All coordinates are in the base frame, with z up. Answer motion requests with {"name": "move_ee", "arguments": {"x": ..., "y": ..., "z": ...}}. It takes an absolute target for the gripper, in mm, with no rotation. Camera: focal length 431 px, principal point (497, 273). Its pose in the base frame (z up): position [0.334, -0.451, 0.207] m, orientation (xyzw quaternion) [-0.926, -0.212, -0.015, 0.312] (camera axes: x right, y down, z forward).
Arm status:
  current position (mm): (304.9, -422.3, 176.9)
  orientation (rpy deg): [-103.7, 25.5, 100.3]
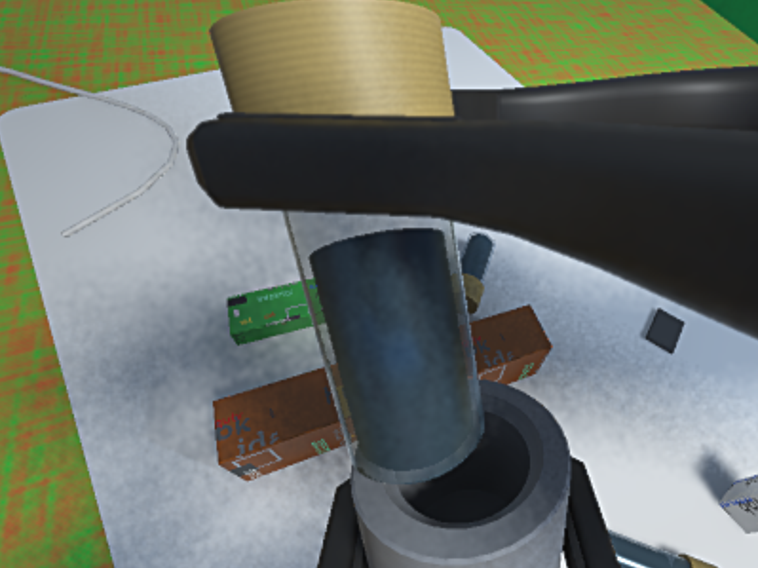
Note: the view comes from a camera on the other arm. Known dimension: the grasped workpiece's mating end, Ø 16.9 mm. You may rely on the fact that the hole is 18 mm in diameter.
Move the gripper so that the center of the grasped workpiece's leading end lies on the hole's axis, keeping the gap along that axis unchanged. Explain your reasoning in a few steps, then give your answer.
Now at (304.9, -422.3, 176.9)
Move by (4.6, 2.7, 0.5)
x: 304.9 + 4.6 = 309.5
y: -422.3 + 2.7 = -419.6
z: 176.9 + 0.5 = 177.4
Answer: {"name": "move_ee", "arguments": {"x": 309.5, "y": -419.6, "z": 177.4}}

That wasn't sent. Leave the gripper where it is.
{"name": "move_ee", "arguments": {"x": 304.9, "y": -422.3, "z": 176.9}}
